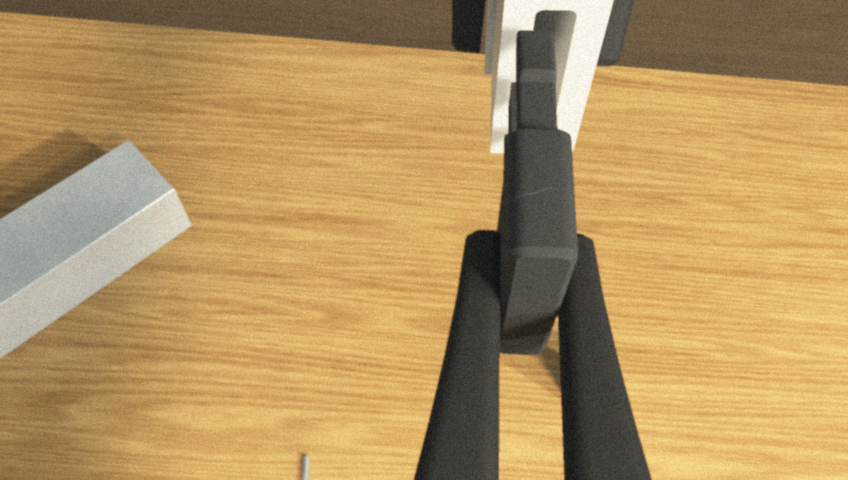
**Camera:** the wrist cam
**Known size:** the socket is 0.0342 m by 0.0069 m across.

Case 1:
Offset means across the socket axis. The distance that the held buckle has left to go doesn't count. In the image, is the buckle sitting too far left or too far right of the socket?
Left

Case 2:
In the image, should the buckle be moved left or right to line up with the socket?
Right

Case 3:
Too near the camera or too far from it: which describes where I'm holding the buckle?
Too near the camera.

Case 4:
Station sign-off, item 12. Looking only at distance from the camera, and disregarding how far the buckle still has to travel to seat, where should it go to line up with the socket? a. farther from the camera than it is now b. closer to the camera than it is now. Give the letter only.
a
